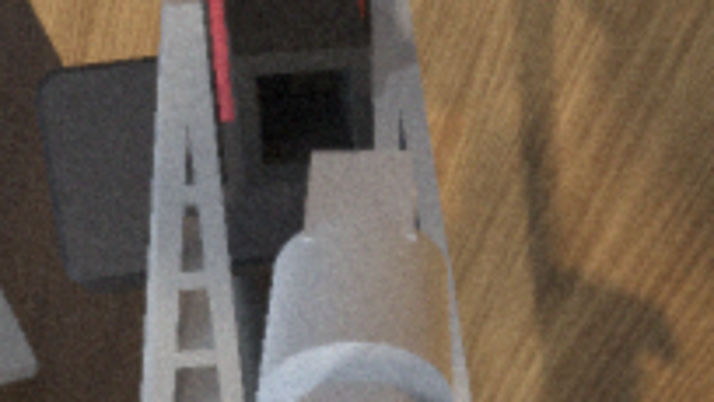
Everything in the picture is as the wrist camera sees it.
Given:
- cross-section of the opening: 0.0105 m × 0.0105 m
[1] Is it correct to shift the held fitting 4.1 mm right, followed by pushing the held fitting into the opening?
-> Not yet. That move goes the wrong way. Tilt the held fitting's rear end 7° right and 7° away from the camera, pivoting on its tip. Move the held fitting 4.1 mm left. Then push it straight in.

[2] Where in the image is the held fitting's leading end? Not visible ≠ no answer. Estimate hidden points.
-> [364, 197]

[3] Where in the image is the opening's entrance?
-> [306, 118]

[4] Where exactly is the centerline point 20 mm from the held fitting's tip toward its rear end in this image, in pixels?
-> [360, 284]

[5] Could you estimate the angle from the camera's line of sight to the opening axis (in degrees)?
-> 26

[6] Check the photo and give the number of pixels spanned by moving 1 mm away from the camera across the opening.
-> 8.6

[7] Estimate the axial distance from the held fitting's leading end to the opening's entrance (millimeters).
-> 19.5

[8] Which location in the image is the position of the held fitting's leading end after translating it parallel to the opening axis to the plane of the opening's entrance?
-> [342, 112]
